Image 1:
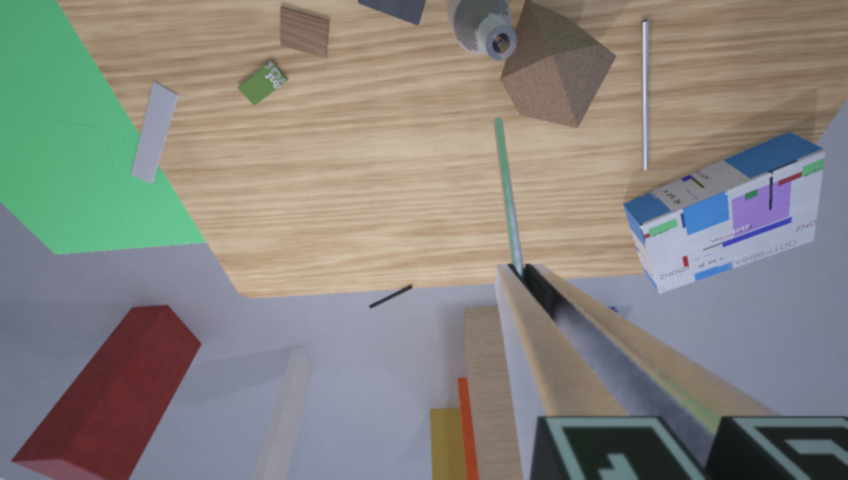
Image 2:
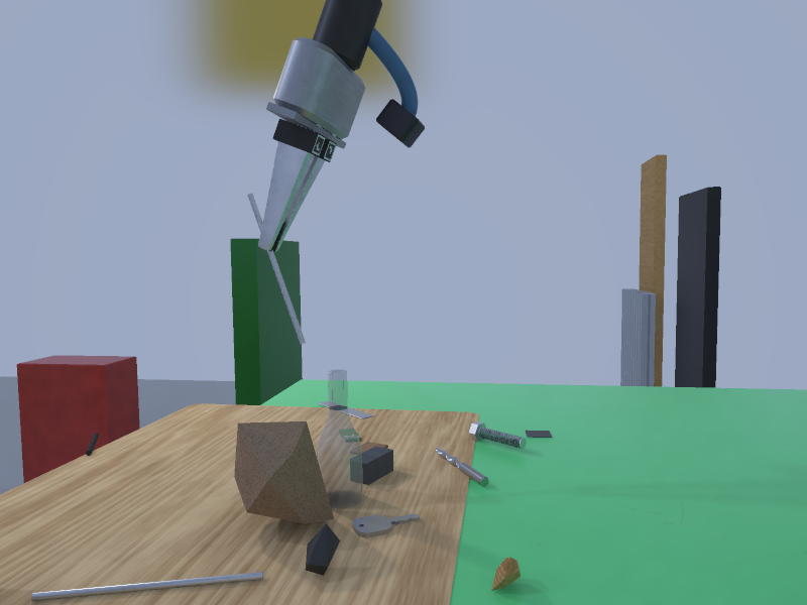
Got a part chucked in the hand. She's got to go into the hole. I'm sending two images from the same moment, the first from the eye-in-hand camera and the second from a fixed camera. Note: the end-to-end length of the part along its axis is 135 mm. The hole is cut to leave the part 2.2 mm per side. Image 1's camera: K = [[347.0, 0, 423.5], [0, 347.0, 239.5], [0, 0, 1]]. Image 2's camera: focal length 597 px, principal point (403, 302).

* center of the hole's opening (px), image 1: (501, 43)
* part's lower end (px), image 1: (497, 120)
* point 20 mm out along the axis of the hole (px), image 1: (509, 52)
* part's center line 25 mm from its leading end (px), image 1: (502, 157)
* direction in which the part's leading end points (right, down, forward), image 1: [0.01, -0.87, 0.50]
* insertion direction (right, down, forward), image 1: [-0.02, -0.64, 0.77]
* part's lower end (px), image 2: (303, 343)
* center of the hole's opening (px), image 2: (337, 371)
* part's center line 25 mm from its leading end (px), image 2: (293, 315)
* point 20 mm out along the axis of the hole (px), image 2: (337, 347)
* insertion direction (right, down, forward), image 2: [0.01, 1.00, 0.07]
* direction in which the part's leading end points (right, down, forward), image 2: [0.34, 0.94, -0.04]
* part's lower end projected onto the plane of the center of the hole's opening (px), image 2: (303, 369)
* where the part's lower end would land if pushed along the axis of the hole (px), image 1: (490, 105)
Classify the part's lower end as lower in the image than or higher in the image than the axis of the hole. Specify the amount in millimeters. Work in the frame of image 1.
30.9 mm lower
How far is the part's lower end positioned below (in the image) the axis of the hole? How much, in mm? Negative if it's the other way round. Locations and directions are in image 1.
30.9
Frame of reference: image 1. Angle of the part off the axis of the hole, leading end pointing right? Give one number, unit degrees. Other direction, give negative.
2
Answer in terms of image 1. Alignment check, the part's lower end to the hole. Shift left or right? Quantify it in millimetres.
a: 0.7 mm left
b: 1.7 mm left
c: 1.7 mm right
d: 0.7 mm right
c
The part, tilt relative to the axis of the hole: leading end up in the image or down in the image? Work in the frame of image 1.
up
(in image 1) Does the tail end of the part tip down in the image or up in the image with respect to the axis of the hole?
down
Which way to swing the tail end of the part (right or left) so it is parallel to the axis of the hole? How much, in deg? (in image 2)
18 degrees right
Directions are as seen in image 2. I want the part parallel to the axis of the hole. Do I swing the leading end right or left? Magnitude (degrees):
18 degrees left
